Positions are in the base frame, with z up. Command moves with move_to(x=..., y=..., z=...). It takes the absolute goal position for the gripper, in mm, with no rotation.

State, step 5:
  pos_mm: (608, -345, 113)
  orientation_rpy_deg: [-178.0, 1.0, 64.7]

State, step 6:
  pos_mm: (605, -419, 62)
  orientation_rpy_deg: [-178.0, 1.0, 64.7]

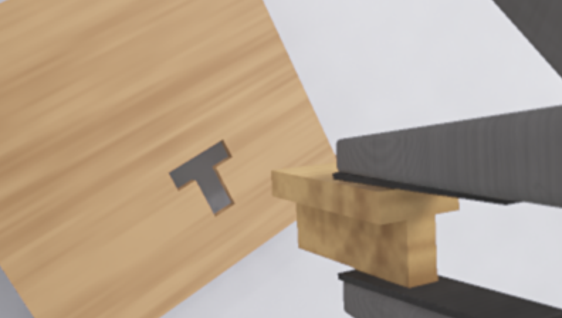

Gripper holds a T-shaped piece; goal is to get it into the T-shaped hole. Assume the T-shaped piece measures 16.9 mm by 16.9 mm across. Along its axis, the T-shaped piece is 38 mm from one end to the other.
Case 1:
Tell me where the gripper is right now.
(605, -419, 62)
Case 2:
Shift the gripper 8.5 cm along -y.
move_to(x=605, y=-504, z=62)
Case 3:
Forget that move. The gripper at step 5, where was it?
(608, -345, 113)
